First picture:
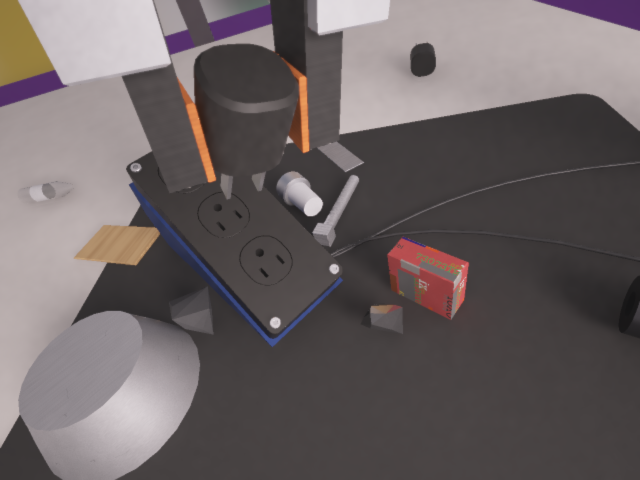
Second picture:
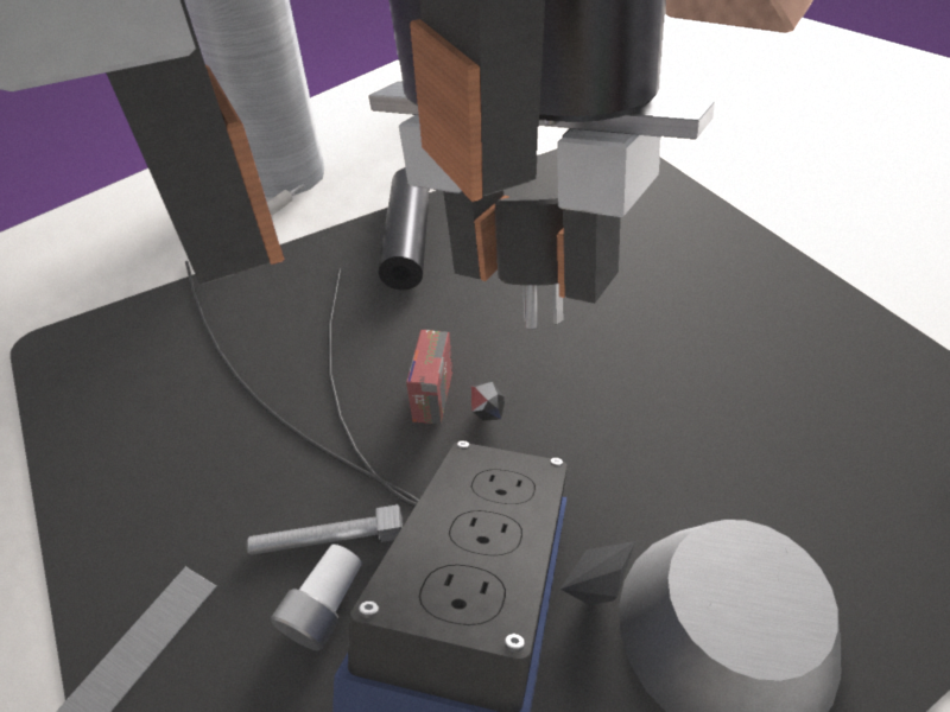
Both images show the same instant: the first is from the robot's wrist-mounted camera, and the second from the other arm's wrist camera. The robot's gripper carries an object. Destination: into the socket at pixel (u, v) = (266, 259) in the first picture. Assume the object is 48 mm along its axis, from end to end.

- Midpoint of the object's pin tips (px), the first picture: (236, 178)
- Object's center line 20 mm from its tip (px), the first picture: (240, 142)
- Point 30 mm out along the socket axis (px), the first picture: (268, 240)
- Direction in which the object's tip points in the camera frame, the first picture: [-0.27, 0.48, 0.84]
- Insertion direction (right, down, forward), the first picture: [-0.17, 0.38, 0.91]
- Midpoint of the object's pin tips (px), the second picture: (538, 324)
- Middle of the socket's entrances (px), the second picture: (503, 486)
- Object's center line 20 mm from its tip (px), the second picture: (536, 273)
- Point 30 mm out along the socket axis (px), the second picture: (511, 425)
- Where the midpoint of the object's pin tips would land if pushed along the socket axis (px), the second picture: (514, 503)
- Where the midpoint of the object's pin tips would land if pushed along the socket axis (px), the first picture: (241, 250)
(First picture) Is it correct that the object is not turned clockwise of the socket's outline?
No
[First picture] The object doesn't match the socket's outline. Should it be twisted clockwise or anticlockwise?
anticlockwise
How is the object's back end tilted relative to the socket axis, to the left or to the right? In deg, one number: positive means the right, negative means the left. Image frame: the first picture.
+6
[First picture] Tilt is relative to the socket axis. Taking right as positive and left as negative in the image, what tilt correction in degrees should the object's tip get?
6°
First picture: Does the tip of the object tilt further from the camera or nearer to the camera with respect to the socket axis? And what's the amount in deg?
6° nearer
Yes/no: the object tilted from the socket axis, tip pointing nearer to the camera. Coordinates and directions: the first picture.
Yes
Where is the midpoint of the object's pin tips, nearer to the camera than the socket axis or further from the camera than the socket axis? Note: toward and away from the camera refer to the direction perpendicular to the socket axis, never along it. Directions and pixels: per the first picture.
Further
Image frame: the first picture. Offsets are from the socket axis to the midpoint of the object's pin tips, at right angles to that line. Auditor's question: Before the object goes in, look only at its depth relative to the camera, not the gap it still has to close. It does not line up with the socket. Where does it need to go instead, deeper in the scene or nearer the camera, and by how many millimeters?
Nearer the camera, 5 mm
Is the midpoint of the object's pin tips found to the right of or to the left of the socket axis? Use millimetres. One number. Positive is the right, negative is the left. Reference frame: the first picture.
-14
